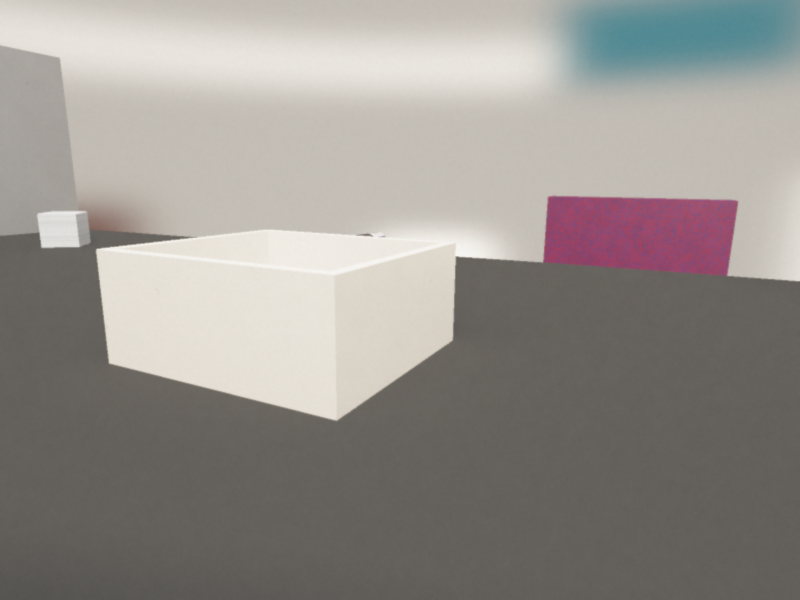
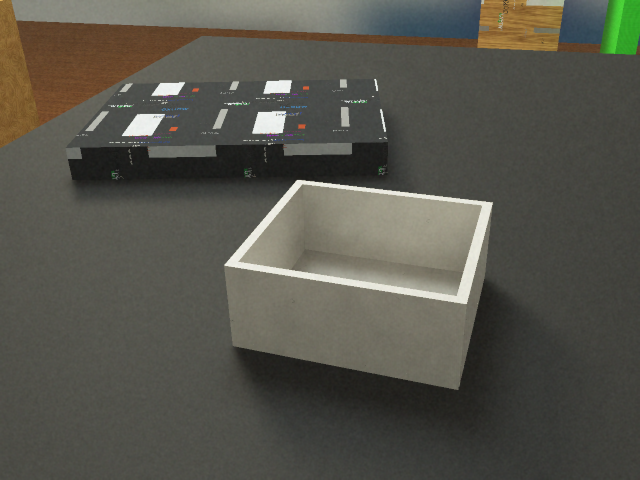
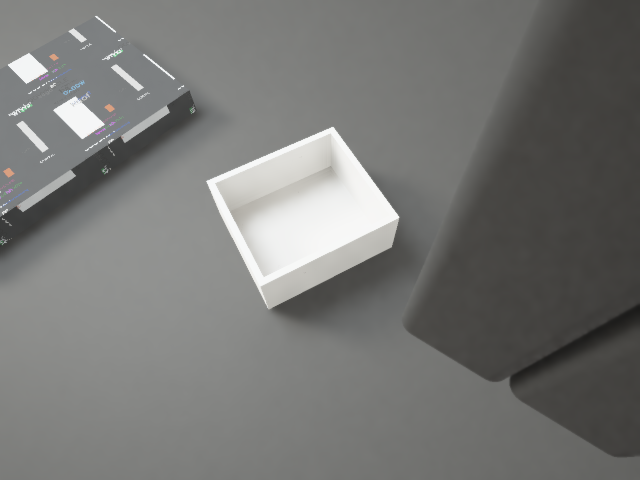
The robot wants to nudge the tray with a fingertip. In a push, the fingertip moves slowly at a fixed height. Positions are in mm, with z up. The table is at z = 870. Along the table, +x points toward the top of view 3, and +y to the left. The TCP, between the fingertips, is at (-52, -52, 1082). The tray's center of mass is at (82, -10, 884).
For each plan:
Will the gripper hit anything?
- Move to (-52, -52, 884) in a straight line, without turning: No.
